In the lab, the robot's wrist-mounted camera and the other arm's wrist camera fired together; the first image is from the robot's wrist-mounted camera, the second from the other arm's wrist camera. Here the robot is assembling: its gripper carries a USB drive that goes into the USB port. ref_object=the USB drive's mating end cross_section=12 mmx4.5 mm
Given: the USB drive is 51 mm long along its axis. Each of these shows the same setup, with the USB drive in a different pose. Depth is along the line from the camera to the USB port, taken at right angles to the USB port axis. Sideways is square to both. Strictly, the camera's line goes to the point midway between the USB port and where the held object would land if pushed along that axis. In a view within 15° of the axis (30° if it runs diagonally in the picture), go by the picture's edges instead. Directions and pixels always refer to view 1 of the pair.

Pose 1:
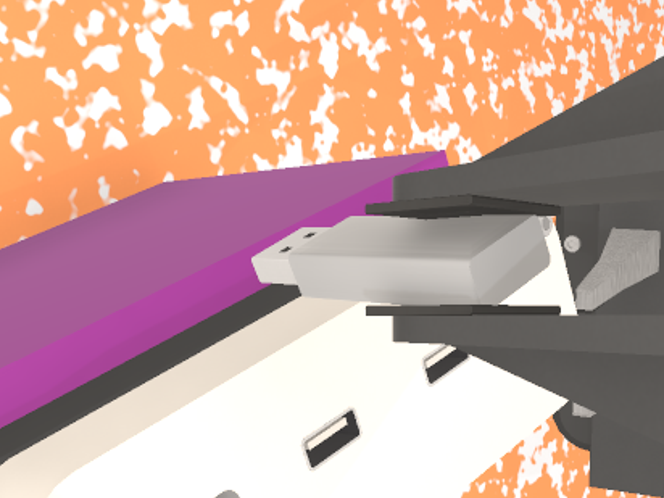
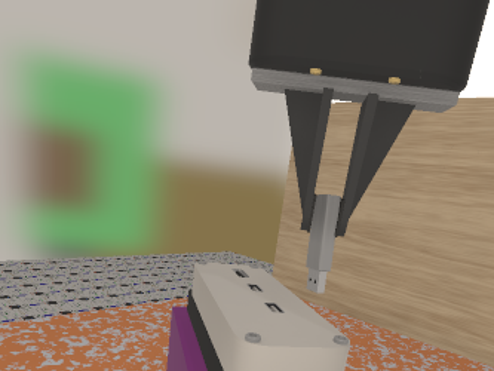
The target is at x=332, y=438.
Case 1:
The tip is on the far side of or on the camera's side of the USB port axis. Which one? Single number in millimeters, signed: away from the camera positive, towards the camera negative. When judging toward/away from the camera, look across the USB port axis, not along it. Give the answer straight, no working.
-14

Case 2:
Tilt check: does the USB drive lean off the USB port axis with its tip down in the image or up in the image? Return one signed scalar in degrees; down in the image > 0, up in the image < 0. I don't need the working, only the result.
-3

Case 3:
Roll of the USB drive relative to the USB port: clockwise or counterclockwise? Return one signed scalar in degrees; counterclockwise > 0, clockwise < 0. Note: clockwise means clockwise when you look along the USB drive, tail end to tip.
5

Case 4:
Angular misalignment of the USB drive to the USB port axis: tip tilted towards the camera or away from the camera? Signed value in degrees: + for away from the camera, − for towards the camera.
4

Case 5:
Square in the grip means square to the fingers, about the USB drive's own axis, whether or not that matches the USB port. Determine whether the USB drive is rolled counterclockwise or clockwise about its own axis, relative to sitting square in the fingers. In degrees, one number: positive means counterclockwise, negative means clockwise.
28

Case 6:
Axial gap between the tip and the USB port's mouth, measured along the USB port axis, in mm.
1 mm

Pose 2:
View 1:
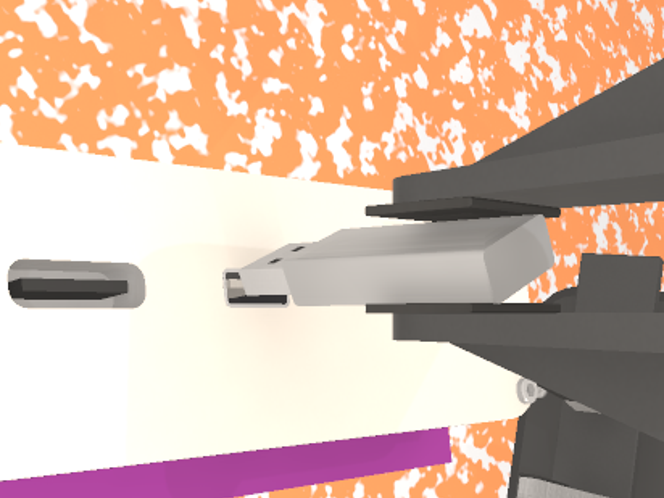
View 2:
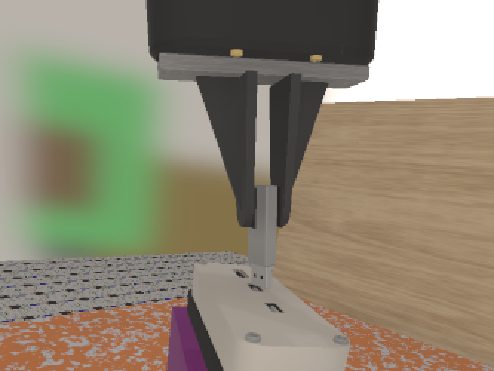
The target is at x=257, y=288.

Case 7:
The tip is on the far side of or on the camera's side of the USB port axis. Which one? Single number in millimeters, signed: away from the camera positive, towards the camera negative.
2

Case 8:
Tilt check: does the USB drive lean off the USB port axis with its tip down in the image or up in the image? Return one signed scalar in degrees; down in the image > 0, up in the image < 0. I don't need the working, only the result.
-7

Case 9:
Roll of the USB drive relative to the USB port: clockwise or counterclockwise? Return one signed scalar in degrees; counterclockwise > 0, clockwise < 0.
24

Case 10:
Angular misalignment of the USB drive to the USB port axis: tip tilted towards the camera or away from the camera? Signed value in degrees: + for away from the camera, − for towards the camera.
2

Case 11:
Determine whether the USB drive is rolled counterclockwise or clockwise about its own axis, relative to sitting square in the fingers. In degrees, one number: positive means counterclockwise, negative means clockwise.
24

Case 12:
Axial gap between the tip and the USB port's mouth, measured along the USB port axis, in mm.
1 mm

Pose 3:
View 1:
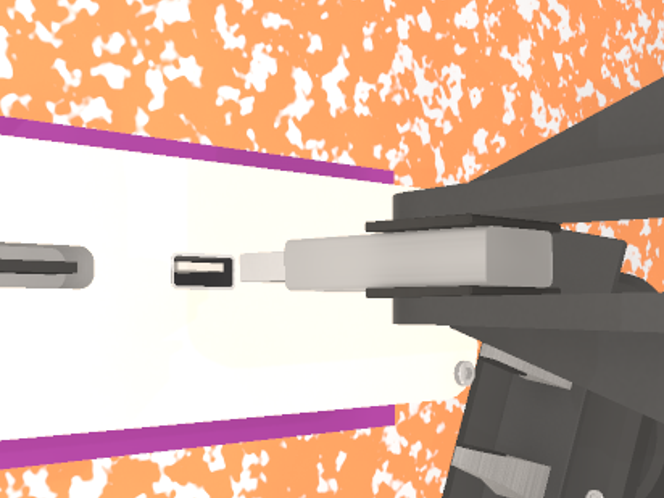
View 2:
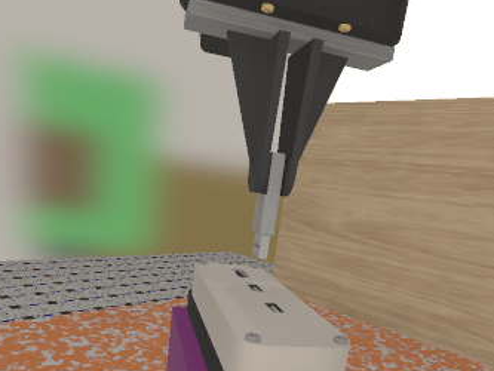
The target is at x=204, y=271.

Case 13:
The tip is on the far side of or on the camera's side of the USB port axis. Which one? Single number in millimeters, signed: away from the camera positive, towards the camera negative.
0

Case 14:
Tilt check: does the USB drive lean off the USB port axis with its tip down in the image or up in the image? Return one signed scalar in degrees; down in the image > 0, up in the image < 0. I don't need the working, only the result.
0

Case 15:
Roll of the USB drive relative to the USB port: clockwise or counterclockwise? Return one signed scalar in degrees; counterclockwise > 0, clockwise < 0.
0

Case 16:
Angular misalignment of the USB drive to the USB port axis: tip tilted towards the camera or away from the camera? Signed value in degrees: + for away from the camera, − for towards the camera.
0

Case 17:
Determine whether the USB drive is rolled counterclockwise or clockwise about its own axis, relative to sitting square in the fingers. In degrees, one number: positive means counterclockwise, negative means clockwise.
0

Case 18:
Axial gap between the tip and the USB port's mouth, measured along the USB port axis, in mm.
17 mm

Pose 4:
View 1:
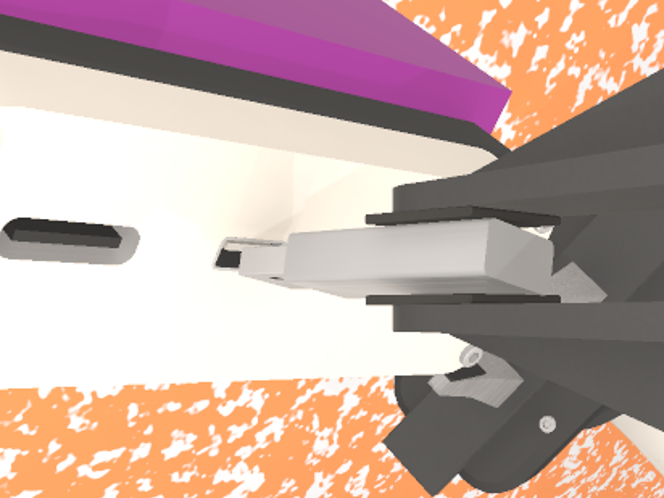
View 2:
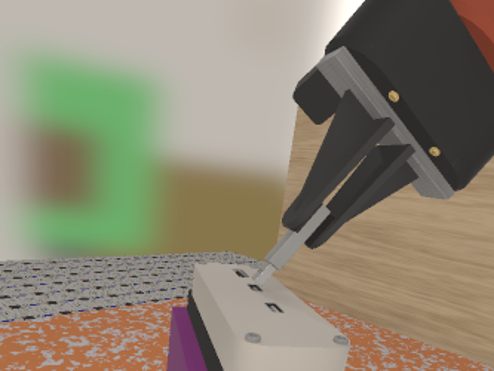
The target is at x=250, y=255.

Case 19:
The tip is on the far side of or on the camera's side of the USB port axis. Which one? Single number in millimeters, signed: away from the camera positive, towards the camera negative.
1

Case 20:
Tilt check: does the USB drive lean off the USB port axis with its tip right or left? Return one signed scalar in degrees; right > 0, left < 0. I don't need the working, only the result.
-29

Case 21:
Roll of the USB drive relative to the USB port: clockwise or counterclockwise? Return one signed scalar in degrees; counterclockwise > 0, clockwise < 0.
-10

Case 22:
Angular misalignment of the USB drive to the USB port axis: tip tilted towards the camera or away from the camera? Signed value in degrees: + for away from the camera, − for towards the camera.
19

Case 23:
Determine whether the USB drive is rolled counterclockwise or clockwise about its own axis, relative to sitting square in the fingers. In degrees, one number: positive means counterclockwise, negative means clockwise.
-10

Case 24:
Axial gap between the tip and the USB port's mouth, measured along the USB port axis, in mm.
3 mm

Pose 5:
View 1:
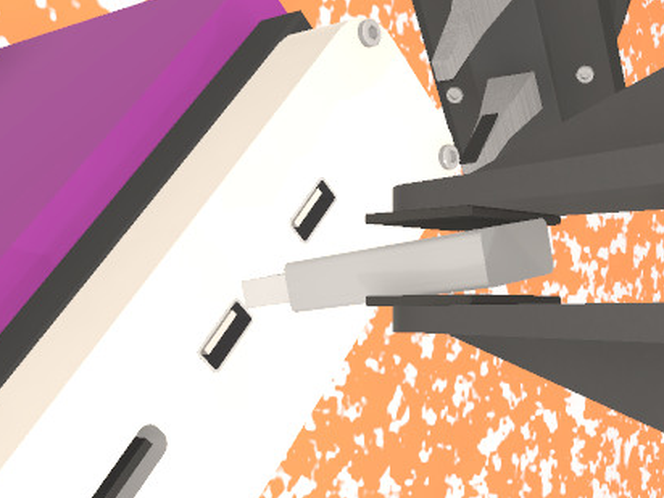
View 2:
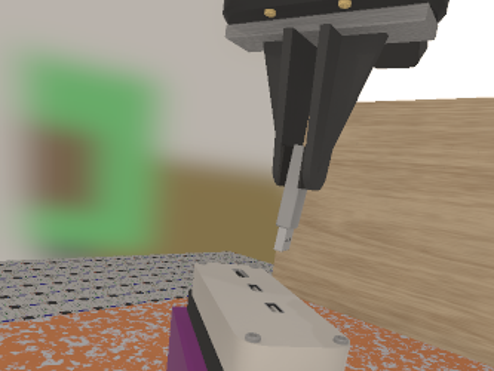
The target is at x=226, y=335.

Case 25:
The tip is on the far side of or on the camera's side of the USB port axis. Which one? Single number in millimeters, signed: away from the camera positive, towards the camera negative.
-8

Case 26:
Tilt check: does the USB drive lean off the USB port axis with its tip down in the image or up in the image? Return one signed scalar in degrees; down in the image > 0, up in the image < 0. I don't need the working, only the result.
5

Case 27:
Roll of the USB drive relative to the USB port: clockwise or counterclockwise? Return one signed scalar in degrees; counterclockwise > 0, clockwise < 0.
-39

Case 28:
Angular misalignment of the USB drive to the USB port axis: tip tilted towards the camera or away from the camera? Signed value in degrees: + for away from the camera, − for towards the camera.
1

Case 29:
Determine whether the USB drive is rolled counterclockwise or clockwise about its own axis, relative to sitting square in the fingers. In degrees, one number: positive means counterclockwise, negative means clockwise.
9

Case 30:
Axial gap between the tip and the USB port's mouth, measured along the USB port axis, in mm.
21 mm

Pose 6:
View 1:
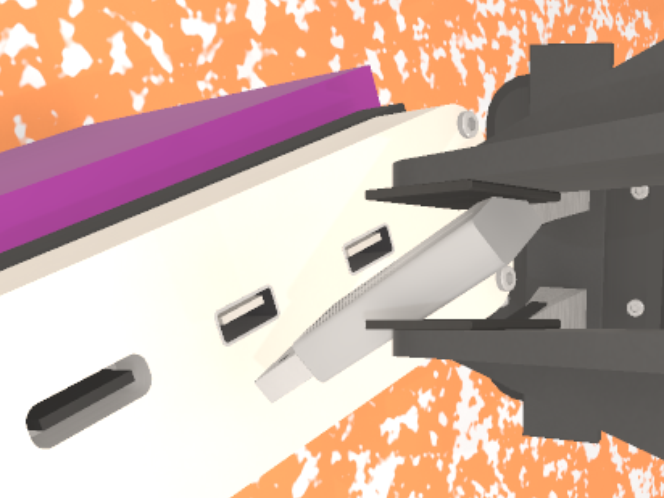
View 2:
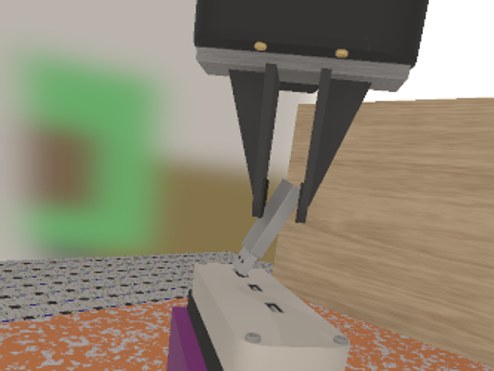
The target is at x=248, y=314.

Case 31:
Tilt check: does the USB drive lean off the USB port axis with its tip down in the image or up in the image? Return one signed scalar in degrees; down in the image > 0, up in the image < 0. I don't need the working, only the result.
25

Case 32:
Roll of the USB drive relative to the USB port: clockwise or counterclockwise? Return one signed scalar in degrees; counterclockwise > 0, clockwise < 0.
8

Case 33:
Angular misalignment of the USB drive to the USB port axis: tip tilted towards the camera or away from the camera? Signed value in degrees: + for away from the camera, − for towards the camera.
2

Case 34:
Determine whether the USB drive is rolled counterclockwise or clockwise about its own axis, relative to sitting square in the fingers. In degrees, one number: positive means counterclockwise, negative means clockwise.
30

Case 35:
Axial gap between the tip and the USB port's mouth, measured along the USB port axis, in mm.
8 mm
